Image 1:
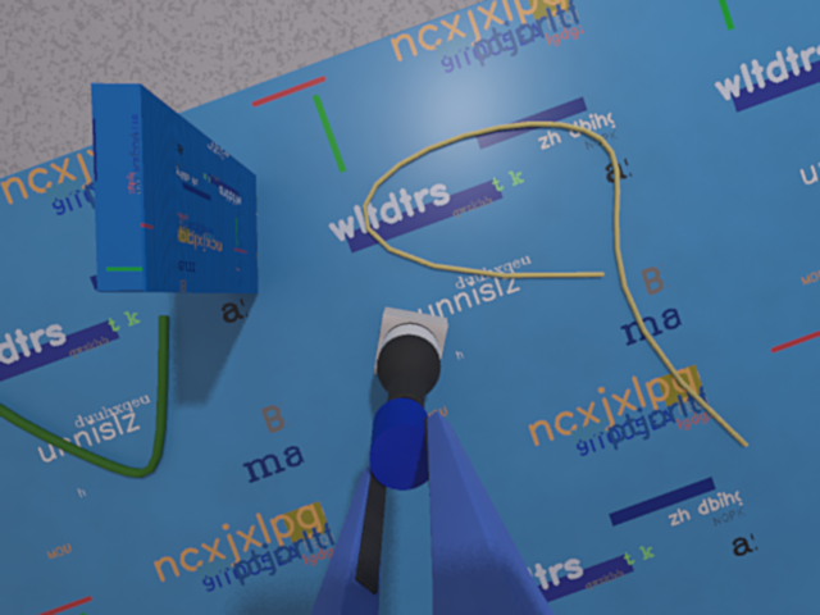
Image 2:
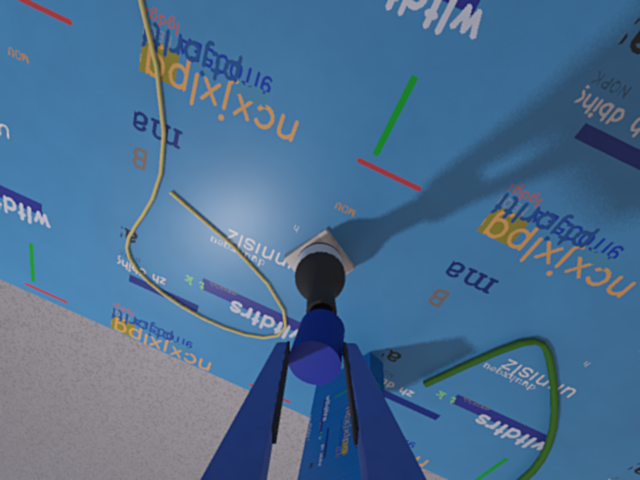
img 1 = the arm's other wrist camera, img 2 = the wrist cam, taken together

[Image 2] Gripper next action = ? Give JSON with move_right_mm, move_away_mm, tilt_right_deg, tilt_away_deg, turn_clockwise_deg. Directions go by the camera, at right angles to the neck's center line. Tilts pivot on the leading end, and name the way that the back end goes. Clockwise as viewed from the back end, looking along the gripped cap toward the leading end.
{"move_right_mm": 0.0, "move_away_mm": -1.3, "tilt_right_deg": 9, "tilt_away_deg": -2, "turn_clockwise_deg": 0}
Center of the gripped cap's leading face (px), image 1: [401, 425]
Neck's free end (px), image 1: [405, 412]
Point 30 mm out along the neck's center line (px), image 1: [401, 463]
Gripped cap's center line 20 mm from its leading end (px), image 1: [403, 453]
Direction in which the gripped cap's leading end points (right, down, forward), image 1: [-0.06, -0.11, 0.99]
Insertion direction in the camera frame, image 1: [0.03, -0.25, 0.97]
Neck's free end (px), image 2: [321, 313]
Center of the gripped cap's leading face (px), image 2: [322, 328]
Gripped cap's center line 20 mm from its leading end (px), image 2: [315, 359]
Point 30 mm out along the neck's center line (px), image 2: [323, 354]
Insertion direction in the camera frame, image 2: [-0.02, -0.29, 0.96]
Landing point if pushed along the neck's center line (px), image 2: [321, 316]
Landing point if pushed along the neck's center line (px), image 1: [402, 410]
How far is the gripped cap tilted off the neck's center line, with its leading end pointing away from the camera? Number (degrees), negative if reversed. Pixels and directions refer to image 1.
8
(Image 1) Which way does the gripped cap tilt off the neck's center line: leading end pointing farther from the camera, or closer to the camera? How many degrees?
Farther, 8°
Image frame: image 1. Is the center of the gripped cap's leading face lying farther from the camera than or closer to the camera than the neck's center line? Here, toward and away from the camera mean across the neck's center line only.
Closer
